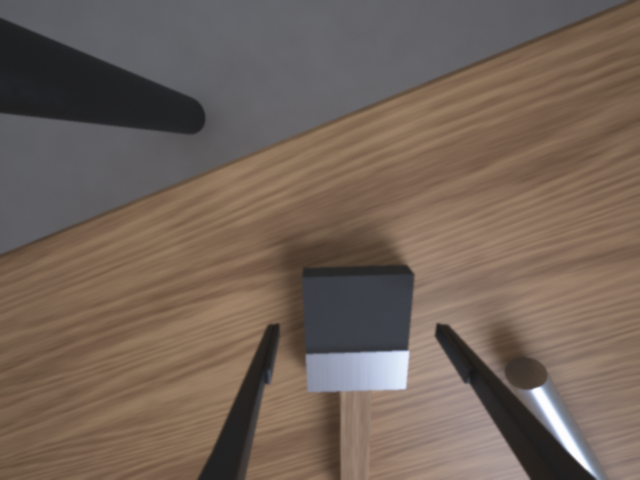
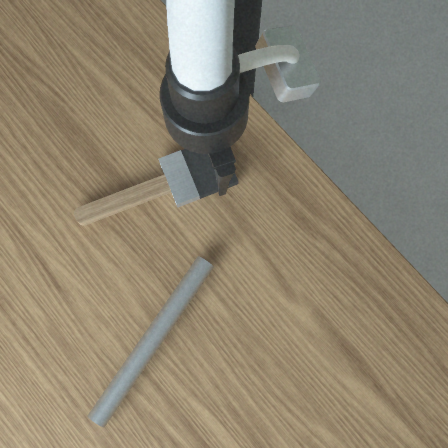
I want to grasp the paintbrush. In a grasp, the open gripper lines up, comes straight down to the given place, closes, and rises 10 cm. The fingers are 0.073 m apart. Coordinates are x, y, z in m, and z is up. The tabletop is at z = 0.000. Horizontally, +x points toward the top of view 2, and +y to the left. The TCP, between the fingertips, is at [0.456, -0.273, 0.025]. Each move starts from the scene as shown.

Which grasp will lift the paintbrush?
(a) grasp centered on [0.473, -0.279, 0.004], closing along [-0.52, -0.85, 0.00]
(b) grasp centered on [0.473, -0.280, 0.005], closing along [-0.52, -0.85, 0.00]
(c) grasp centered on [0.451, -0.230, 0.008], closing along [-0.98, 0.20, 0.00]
(c)

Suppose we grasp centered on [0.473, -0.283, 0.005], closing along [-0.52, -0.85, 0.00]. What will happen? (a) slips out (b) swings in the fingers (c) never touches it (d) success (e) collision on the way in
a

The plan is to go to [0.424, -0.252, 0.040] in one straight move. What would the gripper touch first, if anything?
Nothing

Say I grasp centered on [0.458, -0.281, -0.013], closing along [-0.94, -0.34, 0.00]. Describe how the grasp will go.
A finger hits the table on the way in.

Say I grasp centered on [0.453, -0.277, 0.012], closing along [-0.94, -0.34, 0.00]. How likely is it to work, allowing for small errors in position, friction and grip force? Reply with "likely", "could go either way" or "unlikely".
could go either way
